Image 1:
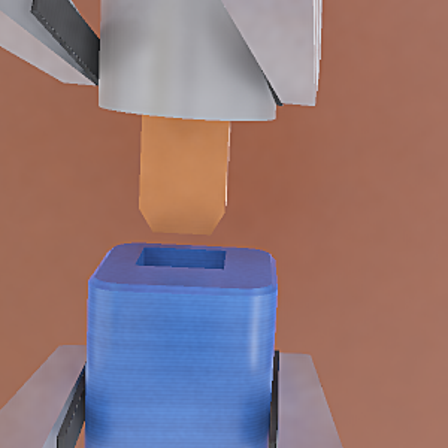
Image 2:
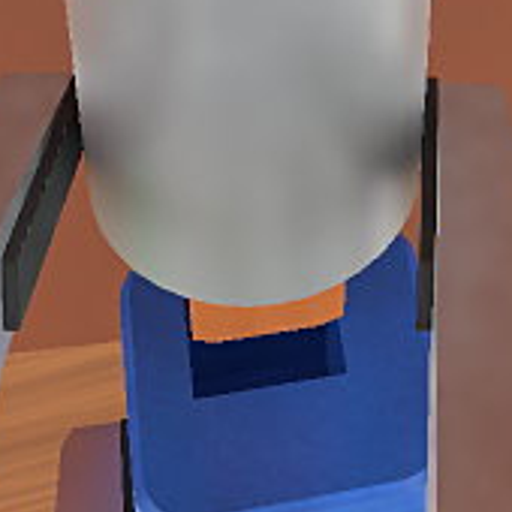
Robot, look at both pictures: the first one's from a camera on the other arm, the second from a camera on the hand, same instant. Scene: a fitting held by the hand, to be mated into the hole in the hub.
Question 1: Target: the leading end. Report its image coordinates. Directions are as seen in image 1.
(183, 228)

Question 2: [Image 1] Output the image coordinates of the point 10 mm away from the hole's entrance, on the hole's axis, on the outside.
(185, 193)

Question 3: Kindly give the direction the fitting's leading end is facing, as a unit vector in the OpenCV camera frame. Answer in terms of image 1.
[-0.09, 0.98, 0.18]

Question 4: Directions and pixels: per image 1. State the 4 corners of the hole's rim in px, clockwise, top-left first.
(144, 246), (226, 250), (223, 269), (134, 265)

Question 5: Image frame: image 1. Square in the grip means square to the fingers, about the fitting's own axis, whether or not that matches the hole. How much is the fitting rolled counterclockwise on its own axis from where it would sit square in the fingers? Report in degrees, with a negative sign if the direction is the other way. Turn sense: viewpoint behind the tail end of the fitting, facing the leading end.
11

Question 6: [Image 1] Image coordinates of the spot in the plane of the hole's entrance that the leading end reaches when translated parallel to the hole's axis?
(182, 257)

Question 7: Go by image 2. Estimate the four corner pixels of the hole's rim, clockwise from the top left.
(181, 274), (327, 252), (347, 373), (193, 399)

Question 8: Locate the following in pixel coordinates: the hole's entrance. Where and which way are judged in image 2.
(263, 323)

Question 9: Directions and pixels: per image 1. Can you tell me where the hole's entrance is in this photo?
(182, 257)

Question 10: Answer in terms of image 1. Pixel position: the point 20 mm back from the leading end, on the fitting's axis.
(189, 96)

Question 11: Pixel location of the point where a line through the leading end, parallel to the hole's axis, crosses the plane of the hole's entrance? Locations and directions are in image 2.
(262, 323)

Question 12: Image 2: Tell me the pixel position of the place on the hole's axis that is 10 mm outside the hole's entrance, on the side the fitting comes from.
(261, 256)

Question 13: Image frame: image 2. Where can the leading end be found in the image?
(261, 292)

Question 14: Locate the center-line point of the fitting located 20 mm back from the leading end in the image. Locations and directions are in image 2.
(257, 145)

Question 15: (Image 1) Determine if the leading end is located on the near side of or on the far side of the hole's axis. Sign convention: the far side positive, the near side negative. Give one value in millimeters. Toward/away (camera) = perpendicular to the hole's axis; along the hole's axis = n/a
0

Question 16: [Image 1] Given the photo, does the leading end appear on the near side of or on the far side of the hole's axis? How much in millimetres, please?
0 mm

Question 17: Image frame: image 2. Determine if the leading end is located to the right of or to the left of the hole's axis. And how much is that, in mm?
0 mm
